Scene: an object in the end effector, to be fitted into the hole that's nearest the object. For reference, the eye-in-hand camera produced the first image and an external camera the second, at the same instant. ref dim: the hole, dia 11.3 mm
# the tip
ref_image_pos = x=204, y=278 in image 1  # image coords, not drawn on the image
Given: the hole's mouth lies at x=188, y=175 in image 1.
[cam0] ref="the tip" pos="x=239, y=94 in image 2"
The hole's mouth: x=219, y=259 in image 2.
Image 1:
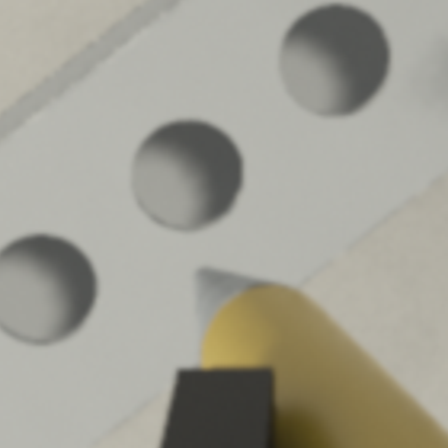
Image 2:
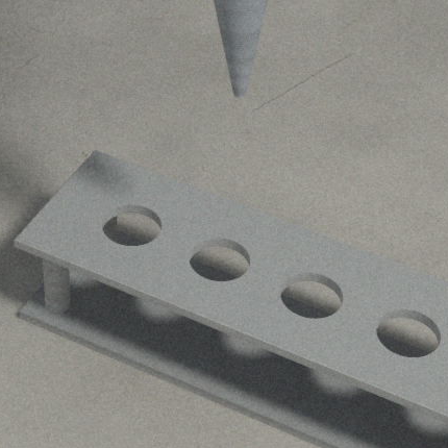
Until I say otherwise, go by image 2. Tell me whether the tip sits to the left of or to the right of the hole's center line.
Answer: Right
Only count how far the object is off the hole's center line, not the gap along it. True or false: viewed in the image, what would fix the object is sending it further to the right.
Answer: False
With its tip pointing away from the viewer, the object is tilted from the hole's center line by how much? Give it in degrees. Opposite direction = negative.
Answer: -9
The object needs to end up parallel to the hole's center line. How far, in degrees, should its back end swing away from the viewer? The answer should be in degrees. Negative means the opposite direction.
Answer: -9
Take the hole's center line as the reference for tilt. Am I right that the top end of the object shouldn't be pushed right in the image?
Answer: No
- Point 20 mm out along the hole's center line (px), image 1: x=196, y=220
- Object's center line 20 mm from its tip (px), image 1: x=265, y=349
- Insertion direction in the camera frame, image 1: [-0.05, -0.13, 0.99]
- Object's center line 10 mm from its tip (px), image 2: x=240, y=37
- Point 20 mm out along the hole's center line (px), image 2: x=227, y=176
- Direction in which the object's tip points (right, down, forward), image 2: [0.03, 0.79, 0.61]
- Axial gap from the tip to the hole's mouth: 37.2 mm
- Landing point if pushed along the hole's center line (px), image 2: x=224, y=258
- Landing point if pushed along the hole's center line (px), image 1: x=188, y=184
